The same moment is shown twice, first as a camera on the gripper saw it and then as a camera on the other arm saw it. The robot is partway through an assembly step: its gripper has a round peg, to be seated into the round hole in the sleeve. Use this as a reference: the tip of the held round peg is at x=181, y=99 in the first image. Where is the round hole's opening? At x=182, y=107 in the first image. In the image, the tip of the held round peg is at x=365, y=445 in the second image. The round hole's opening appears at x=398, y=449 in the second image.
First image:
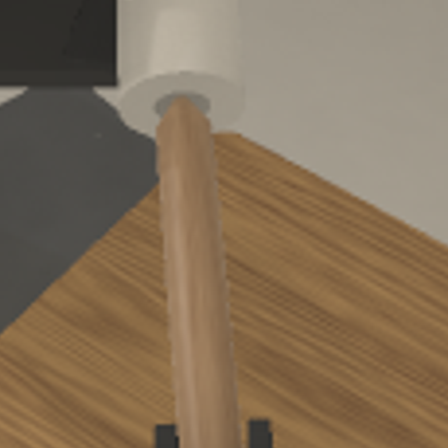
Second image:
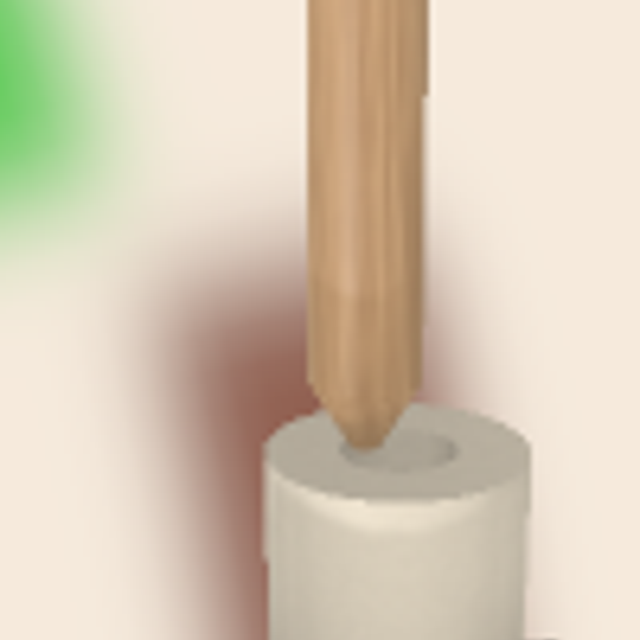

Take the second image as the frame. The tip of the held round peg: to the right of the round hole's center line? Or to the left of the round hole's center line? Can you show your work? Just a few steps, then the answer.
Tip at x=365, y=445, round hole at x=398, y=449
Gap along the axis ≈ 0.2 mm
Pushed straight in, it lands at x=365, y=447
Its miss has a component of 33.2 px to the left
Scale that way ≈ 16.88 px/mm
Offset = 33.2 / 16.88 = 2.0 mm
=> left
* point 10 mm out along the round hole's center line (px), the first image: x=186, y=179
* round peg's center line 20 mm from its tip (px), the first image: x=193, y=251
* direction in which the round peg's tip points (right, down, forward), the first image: [-0.09, -0.92, 0.39]
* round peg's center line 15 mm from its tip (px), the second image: x=366, y=196
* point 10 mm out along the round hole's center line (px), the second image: x=400, y=287
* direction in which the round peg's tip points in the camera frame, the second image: [-0.01, 0.95, 0.31]
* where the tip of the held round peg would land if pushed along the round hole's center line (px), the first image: x=181, y=98
